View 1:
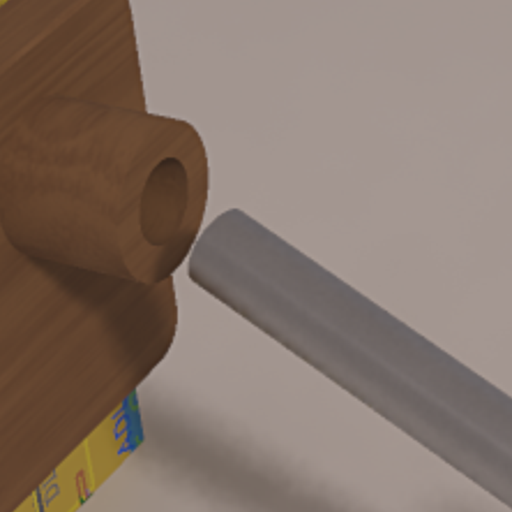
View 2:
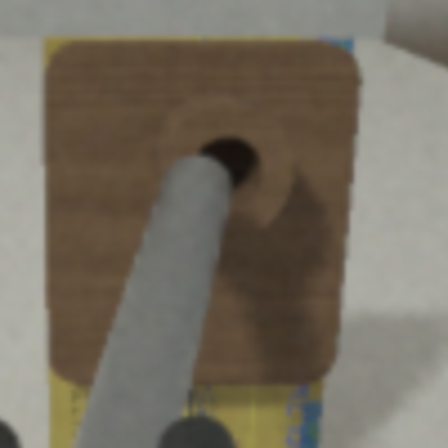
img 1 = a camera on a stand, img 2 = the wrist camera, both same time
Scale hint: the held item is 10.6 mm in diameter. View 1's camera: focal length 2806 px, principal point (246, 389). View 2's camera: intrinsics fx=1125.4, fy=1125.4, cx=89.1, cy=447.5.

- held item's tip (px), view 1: (217, 246)
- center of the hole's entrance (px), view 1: (164, 201)
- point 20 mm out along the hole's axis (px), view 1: (300, 232)
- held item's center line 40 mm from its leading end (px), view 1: (465, 420)
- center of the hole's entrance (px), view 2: (226, 173)
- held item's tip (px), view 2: (196, 189)
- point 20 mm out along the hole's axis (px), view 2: (242, 196)
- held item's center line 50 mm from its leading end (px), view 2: (142, 382)
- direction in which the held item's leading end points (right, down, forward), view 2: [0.19, -0.62, 0.76]
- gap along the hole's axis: 11.3 mm
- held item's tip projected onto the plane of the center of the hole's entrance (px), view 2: (190, 176)
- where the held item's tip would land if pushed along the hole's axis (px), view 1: (140, 228)
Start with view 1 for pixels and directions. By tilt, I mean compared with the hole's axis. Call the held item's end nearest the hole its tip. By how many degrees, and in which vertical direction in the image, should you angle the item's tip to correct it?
19° down
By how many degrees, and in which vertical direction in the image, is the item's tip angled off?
19° up
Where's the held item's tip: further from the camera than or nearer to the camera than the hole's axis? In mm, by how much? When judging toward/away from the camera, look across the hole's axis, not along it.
nearer, 4.2 mm
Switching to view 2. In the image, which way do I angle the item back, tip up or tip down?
Tip down
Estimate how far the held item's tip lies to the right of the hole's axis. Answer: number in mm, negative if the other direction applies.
-5.7
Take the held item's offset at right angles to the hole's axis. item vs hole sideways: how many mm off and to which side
5.7 mm, left
